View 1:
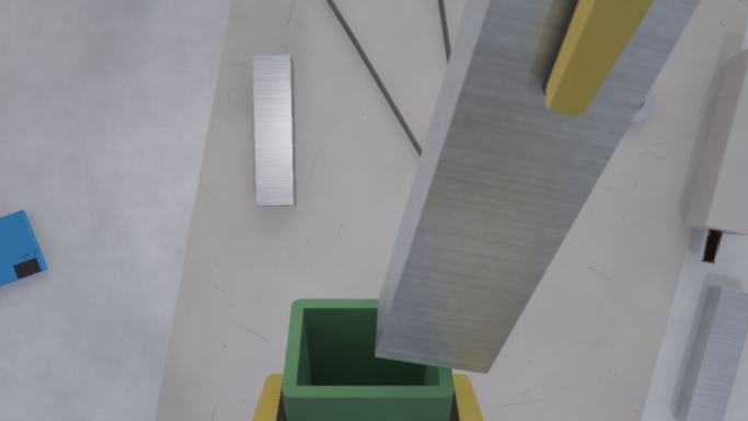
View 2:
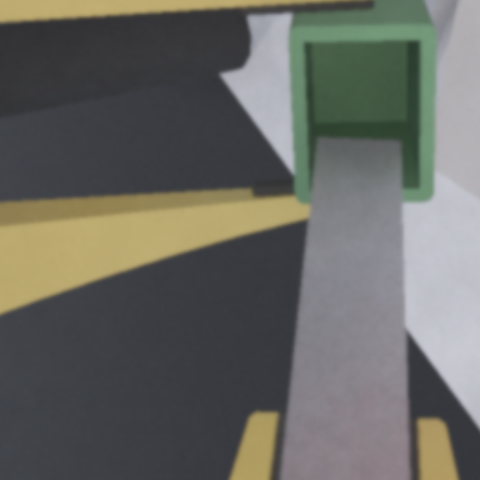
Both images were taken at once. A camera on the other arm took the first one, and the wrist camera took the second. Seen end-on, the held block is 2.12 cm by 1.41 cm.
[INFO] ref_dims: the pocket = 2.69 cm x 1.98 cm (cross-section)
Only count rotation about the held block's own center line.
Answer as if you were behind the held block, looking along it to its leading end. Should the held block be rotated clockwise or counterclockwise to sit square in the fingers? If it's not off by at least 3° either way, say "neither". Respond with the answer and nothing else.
neither
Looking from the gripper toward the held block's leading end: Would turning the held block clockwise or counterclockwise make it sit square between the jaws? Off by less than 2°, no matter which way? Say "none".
none
